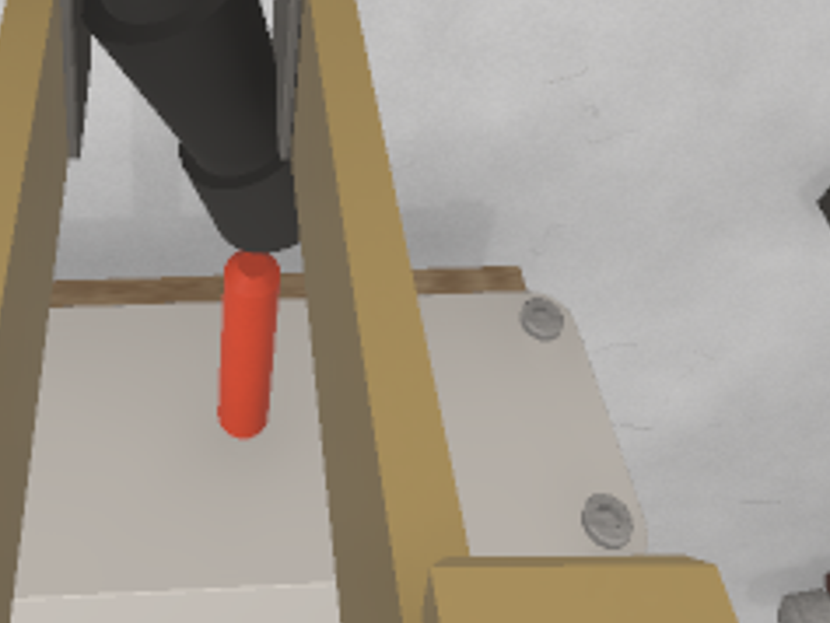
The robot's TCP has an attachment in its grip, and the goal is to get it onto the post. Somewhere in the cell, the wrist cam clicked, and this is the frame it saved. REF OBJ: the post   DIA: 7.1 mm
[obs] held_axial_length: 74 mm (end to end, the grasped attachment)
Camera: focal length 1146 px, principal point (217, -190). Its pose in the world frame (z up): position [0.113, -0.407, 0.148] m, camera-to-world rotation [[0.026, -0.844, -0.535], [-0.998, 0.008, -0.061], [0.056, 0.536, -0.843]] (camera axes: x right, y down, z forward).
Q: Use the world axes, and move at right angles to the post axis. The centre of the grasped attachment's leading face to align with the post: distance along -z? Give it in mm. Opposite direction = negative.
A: 0.9
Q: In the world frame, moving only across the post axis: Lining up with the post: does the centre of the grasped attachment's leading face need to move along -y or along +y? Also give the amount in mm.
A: +y, 1.8 mm
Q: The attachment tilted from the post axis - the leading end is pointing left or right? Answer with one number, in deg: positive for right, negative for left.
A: 21
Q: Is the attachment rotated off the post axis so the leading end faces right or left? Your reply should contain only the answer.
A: Right
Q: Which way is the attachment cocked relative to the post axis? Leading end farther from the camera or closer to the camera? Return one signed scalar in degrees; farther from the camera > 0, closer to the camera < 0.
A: 3
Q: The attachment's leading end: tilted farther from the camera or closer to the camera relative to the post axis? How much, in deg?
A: Farther, 3°
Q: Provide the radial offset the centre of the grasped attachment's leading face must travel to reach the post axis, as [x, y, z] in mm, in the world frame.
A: [0.0, 1.8, -0.9]
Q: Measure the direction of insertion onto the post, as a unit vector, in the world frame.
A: [-1.00, 0.00, 0.00]
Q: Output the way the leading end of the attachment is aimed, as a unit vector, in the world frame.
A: [-0.93, -0.36, 0.01]
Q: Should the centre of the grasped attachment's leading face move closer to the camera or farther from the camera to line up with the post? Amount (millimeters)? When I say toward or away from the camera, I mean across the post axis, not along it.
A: Farther, 0.7 mm
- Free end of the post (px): (253, 264)
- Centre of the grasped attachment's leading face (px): (274, 198)
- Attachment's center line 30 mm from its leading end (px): (184, 20)
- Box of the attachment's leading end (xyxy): [214, 146, 335, 254]
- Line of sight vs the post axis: 36°
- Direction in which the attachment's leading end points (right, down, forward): [0.34, 0.79, 0.51]
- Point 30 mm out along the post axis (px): (264, 92)
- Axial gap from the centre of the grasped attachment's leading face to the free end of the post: 13.5 mm
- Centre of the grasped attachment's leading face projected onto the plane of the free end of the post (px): (268, 270)
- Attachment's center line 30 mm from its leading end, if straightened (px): (289, 5)
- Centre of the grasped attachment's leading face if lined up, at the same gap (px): (258, 192)
